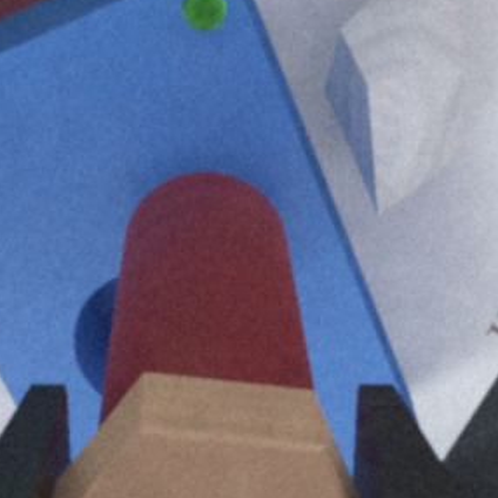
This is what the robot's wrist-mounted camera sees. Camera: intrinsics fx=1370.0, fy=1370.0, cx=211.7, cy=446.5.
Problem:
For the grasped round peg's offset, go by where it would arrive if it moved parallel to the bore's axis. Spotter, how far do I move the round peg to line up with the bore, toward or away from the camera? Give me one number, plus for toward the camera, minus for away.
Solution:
-17.9 mm

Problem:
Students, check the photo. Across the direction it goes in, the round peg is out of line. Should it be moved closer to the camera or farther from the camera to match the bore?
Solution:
Farther

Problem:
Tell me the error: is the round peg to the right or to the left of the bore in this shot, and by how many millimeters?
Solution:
To the right, 7.4 millimeters

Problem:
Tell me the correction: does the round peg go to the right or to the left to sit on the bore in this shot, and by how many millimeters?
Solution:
To the left, 7.4 millimeters

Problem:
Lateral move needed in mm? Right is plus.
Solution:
-7.4 mm
